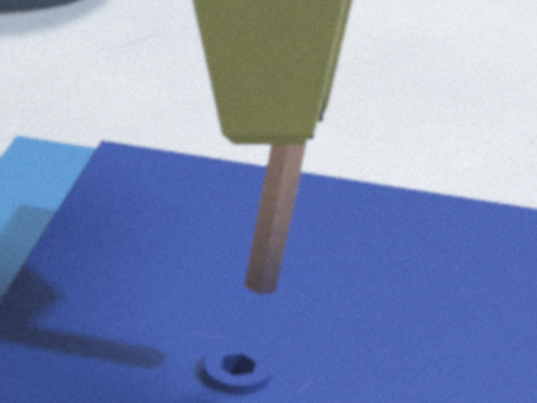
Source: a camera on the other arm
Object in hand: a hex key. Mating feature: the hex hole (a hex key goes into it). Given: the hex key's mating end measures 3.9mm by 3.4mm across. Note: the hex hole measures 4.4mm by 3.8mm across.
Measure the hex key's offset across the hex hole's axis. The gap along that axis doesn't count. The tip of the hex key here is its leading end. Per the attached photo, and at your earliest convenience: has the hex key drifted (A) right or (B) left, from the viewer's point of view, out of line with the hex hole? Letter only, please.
A
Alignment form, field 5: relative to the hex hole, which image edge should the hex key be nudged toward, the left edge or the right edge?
Left edge
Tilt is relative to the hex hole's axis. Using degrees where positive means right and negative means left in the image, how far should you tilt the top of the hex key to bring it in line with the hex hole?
-5°
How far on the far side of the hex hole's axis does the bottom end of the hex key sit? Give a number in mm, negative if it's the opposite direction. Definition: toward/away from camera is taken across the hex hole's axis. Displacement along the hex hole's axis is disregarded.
-0.1
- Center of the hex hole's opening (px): (238, 364)
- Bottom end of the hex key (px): (260, 286)
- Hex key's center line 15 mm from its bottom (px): (285, 160)
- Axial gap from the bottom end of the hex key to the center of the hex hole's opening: 10.6 mm
